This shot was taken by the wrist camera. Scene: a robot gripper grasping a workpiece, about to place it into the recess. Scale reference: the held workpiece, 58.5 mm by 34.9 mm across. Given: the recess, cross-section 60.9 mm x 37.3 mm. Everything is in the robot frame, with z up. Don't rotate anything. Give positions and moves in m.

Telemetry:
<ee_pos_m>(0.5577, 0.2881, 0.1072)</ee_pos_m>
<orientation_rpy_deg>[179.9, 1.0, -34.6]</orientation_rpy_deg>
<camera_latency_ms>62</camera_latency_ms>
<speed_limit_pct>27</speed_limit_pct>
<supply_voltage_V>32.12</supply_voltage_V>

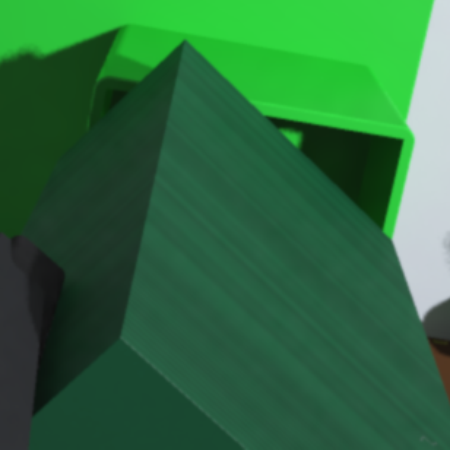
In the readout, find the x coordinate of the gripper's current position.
0.5577 m

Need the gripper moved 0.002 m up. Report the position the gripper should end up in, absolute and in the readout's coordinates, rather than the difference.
(0.5577, 0.2881, 0.1092)

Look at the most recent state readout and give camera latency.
62 ms
